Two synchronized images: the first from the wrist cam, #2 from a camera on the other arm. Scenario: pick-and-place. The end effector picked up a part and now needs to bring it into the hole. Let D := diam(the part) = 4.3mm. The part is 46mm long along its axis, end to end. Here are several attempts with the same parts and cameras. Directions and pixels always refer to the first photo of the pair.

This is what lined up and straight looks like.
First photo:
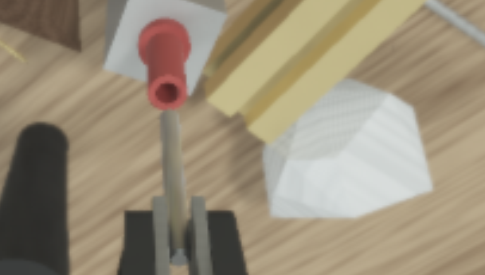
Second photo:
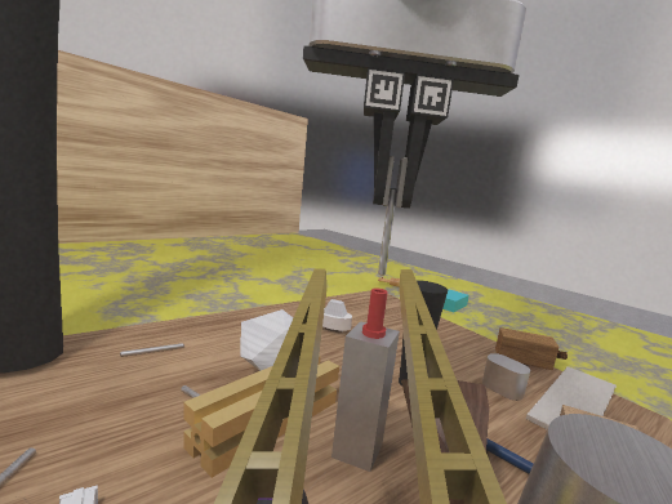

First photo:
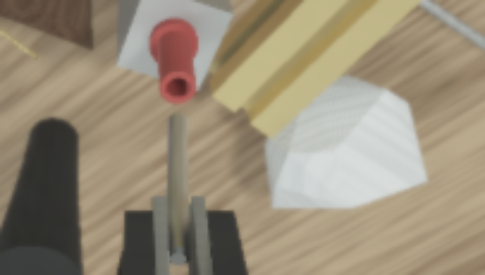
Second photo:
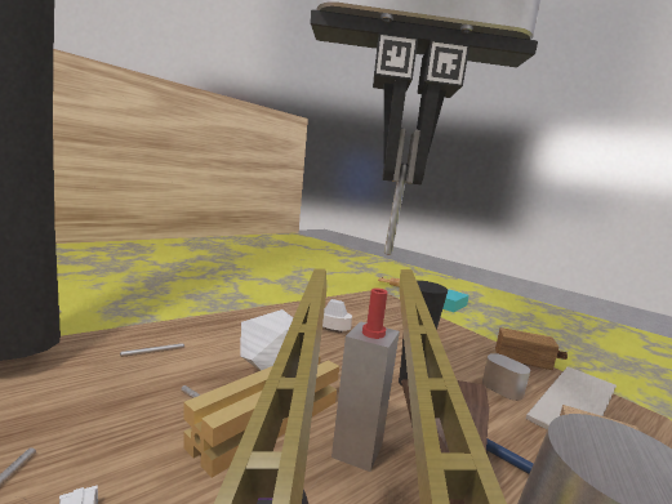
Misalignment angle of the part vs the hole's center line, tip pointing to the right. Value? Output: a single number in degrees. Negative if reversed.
2

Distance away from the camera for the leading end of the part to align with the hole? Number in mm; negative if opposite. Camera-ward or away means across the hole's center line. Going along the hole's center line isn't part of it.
5

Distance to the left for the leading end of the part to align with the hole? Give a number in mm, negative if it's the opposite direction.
-1
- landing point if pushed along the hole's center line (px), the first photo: (173, 71)
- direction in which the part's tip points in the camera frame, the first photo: [0.05, -0.61, 0.79]

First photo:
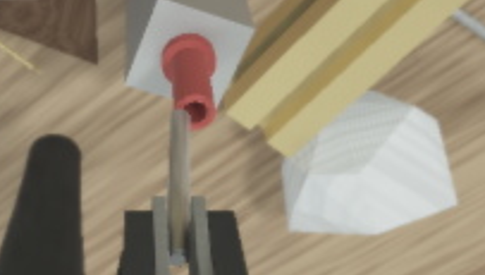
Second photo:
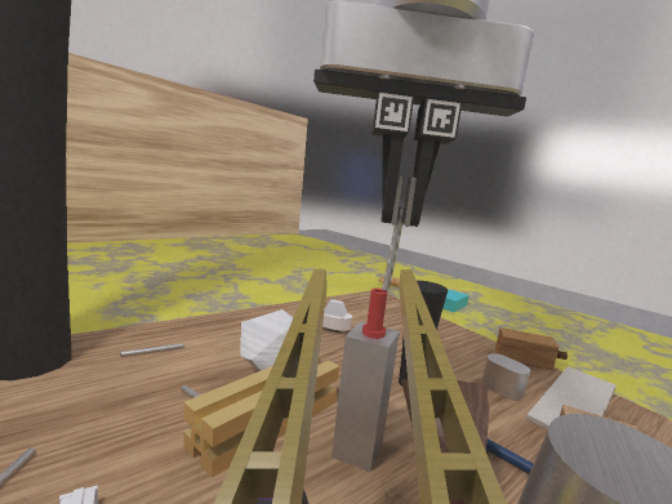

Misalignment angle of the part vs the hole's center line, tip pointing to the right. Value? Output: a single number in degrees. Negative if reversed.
3

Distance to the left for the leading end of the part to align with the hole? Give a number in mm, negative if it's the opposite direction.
-3
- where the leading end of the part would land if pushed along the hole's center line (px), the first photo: (179, 115)
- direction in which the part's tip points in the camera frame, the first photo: [0.06, -0.63, 0.77]
